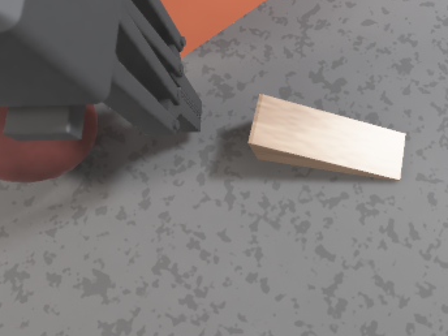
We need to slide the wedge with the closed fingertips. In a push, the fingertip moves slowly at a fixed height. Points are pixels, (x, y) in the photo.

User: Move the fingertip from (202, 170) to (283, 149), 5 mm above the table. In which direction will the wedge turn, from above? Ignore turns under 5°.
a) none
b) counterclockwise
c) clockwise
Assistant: a
